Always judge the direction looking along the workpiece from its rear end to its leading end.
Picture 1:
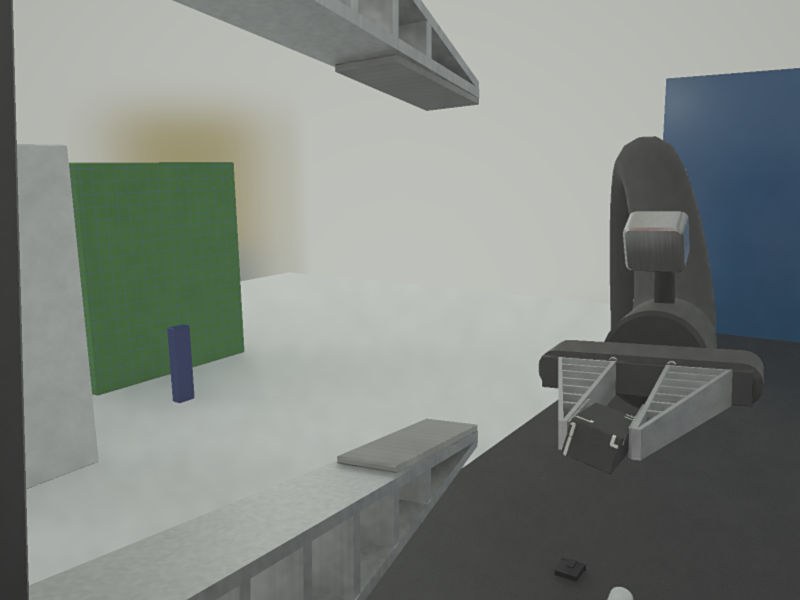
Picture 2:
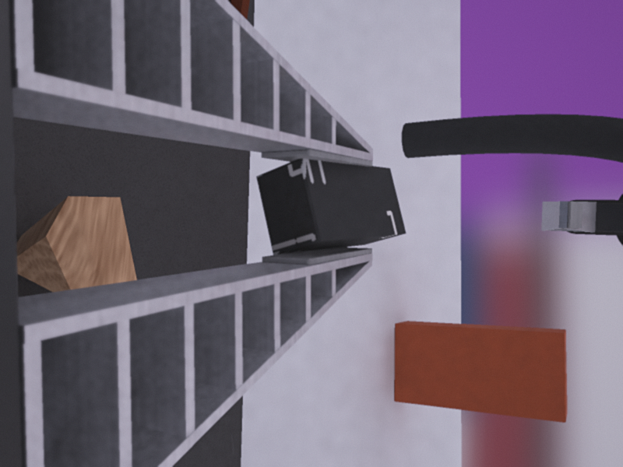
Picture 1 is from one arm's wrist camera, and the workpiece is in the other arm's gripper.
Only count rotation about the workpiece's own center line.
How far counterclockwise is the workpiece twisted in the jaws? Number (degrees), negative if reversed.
+16
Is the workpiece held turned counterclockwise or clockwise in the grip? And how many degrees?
counterclockwise, 16°
